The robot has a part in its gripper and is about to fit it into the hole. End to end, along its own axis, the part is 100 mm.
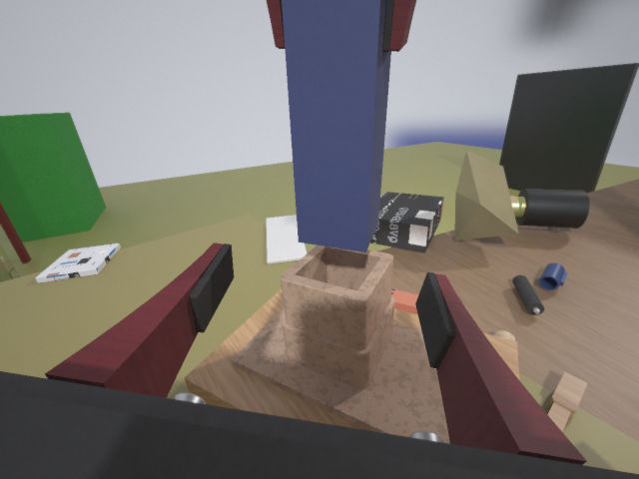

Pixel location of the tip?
(340,231)
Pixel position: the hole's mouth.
(339,265)
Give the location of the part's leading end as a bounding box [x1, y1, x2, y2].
[298, 215, 378, 252]
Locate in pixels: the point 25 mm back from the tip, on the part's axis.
(341,179)
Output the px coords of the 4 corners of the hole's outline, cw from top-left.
(294,274), (325,246), (380,257), (357,291)
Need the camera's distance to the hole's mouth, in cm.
14.0 cm
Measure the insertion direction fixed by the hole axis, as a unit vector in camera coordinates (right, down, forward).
[0.05, 0.90, 0.43]
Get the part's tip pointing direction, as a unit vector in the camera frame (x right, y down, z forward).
[0.03, 0.88, 0.47]
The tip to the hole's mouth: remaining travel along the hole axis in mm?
14.9 mm
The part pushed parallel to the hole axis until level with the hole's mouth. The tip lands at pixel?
(341,259)
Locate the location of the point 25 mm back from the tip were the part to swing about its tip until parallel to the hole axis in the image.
(339,179)
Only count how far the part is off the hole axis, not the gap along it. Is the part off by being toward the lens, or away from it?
Away from the lens, 5.7 mm.
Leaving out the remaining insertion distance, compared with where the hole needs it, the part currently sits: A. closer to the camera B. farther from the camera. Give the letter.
B
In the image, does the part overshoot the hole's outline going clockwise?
No.
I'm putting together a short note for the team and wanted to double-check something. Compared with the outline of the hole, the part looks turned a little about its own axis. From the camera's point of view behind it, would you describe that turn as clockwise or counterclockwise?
Counterclockwise
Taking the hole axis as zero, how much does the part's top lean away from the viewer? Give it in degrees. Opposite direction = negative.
-2.7
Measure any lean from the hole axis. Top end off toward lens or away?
toward
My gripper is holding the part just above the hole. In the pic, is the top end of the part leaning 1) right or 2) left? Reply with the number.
1
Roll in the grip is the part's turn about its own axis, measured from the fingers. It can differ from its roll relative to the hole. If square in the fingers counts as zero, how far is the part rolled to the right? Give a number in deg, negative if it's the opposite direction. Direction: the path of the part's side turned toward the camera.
0.1
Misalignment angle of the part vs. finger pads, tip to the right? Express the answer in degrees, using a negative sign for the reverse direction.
4.0
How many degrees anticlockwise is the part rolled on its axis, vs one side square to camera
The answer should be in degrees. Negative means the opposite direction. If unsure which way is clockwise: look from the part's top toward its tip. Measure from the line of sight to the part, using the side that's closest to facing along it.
-15.6
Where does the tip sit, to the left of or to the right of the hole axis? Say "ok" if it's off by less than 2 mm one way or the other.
ok
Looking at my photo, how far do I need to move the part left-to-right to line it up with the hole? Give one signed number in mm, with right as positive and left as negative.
-1.1 mm
